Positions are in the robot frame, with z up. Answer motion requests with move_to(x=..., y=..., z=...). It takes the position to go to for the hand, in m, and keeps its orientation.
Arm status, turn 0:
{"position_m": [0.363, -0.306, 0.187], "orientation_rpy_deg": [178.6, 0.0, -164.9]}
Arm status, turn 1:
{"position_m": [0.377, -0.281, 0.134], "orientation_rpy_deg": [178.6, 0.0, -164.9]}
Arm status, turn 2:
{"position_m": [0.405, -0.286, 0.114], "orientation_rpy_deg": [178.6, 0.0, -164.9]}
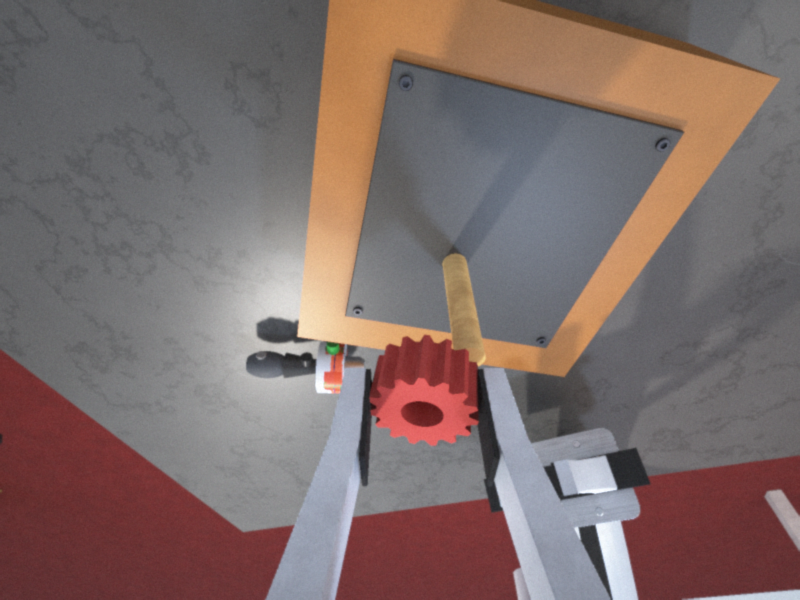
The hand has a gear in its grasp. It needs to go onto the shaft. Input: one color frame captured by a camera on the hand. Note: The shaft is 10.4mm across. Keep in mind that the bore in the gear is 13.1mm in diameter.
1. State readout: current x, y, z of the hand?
[0.405, -0.286, 0.114]
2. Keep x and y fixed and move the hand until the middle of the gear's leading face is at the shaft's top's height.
move_to(x=0.405, y=-0.286, z=0.109)
